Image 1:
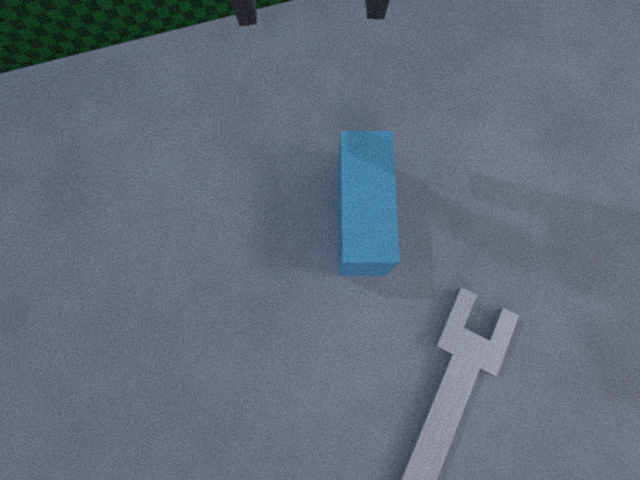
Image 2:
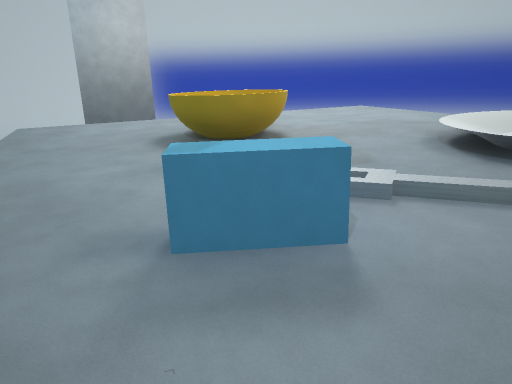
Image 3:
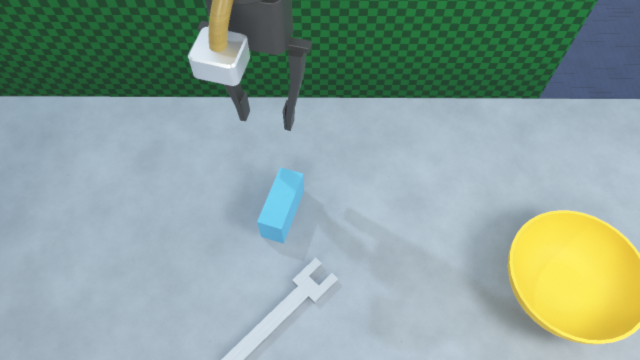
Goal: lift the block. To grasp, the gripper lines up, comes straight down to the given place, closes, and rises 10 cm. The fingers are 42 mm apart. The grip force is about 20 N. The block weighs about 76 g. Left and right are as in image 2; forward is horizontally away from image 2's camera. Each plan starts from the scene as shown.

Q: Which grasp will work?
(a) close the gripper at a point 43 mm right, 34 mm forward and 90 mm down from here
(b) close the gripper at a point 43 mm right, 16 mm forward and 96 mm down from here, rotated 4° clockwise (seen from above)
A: (a)

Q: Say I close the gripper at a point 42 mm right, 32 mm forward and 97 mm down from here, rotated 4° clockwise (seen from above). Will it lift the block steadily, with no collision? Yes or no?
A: Yes

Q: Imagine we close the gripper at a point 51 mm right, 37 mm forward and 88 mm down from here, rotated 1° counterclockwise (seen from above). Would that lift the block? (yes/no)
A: yes

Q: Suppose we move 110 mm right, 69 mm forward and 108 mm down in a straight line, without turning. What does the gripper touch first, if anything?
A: The block

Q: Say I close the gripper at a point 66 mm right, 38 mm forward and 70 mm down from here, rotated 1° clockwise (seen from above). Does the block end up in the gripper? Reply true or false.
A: true

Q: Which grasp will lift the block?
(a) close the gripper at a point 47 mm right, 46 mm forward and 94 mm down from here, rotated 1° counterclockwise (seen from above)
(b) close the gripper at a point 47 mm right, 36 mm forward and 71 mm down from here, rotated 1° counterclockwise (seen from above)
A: (b)

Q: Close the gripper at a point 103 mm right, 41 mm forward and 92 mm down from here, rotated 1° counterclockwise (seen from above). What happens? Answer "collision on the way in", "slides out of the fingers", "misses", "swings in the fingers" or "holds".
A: misses

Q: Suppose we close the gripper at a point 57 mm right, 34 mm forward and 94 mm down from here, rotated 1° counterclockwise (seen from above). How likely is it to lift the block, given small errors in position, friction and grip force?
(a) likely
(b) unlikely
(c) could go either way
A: a
